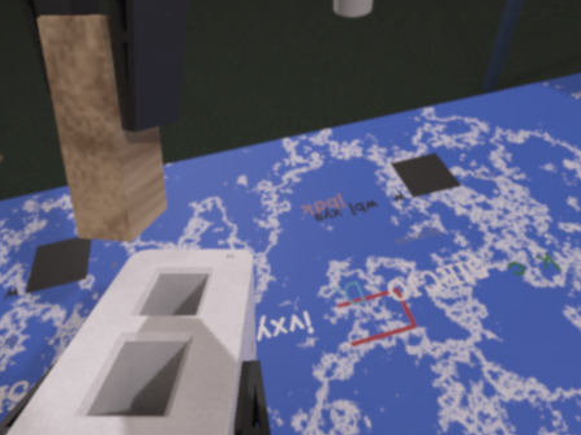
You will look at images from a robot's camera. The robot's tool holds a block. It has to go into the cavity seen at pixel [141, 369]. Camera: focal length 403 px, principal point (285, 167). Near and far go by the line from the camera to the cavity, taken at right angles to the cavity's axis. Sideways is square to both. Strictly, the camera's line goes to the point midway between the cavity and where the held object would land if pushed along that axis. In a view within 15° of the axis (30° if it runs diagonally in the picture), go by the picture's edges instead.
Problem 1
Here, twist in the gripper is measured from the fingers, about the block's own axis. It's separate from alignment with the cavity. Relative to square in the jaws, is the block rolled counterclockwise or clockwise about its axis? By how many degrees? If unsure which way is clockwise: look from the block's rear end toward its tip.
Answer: Counterclockwise, 20 deg
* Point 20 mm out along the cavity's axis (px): (132, 302)
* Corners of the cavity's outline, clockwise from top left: (124, 336), (187, 336), (163, 410), (84, 410)

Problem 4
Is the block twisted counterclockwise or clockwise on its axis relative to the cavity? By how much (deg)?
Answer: Clockwise, 9 deg

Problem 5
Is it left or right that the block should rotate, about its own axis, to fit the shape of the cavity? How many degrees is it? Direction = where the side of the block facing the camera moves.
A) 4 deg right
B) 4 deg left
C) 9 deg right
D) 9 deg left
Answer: C
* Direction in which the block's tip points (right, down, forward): [0.01, 0.95, 0.32]
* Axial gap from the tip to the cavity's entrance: 29.4 mm

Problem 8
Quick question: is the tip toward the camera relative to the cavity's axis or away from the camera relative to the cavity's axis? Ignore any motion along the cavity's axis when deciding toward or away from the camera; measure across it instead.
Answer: Away

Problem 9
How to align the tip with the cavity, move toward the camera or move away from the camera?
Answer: Toward

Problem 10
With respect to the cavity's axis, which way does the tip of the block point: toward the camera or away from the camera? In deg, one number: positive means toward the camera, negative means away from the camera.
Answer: 0

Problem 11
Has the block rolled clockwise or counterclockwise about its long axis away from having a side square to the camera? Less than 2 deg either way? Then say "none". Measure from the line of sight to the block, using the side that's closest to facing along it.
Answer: Clockwise
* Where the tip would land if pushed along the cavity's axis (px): (138, 310)
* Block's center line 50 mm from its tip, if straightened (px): (100, 39)
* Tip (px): (126, 223)
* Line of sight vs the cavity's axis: 48 deg
